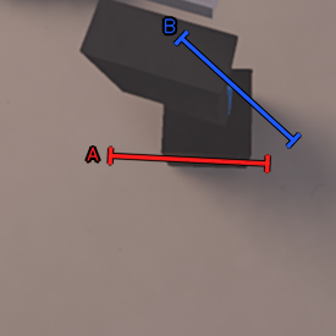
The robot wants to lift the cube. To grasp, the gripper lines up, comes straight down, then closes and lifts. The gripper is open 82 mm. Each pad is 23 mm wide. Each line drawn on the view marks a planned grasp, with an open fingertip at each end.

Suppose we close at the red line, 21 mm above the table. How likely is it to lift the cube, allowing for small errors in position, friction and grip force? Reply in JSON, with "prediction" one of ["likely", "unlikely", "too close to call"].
{"prediction": "likely"}
